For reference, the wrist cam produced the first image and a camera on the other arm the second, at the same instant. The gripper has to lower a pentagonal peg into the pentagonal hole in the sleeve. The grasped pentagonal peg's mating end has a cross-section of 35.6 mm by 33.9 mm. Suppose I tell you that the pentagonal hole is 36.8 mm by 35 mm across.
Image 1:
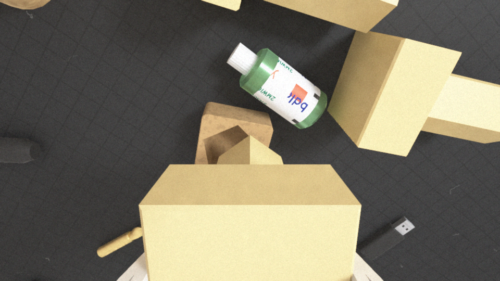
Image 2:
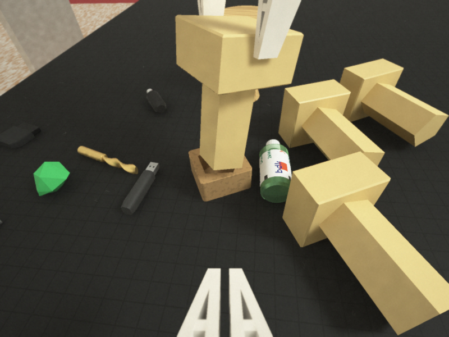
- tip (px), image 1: [250, 166]
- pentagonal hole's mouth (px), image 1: [231, 153]
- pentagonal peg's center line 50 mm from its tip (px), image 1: [250, 211]
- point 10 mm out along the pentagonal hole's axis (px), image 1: [231, 161]
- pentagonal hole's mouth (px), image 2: [219, 159]
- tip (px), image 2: [223, 157]
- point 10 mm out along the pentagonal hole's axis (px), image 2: [218, 150]
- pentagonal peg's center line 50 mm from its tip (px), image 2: [229, 96]
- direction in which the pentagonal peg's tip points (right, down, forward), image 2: [-0.09, 0.78, 0.62]
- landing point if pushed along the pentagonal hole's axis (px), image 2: [223, 168]
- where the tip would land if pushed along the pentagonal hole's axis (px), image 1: [249, 155]

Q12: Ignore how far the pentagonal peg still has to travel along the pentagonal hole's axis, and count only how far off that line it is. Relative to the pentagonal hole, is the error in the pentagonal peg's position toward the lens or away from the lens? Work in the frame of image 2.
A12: Toward the lens

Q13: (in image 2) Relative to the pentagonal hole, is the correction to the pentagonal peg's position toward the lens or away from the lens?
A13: Away from the lens

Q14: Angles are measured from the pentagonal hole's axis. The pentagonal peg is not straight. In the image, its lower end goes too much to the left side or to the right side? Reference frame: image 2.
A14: left

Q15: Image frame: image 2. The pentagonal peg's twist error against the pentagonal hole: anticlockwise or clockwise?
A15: The twist error is anticlockwise.

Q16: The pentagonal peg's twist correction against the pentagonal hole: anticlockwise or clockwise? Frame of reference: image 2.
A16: The twist correction is clockwise.

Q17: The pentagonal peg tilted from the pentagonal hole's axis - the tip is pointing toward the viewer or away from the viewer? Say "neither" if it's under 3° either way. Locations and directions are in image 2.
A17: toward

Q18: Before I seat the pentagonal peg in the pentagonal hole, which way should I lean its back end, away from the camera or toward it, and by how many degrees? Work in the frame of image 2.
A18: Toward the camera, by 6.7 degrees.

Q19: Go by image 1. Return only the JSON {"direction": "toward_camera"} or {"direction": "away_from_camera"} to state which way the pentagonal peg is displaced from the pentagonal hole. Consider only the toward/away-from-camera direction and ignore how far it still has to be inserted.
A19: {"direction": "away_from_camera"}
